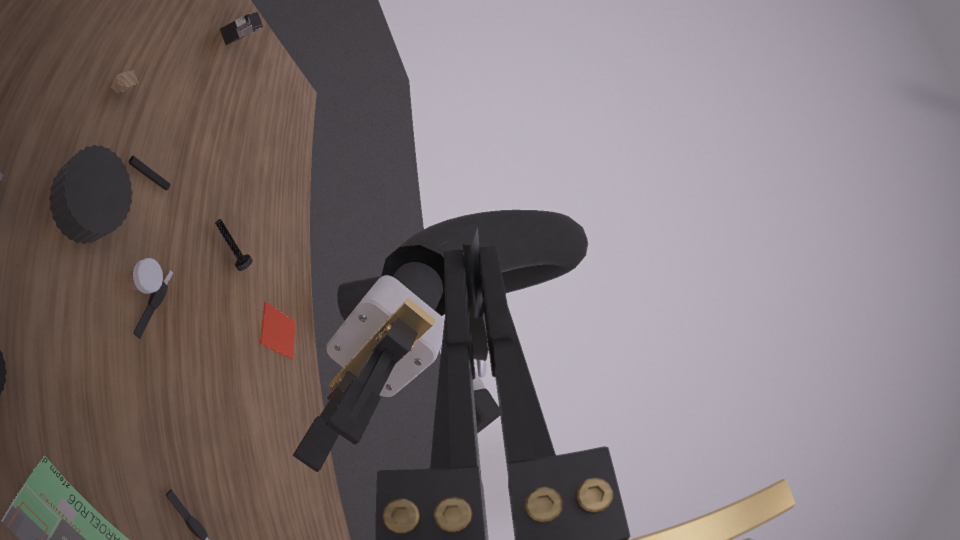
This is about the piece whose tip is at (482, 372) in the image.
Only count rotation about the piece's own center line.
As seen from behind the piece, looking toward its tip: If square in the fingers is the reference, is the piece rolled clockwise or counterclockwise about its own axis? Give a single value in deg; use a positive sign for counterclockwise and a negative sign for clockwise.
-16.7
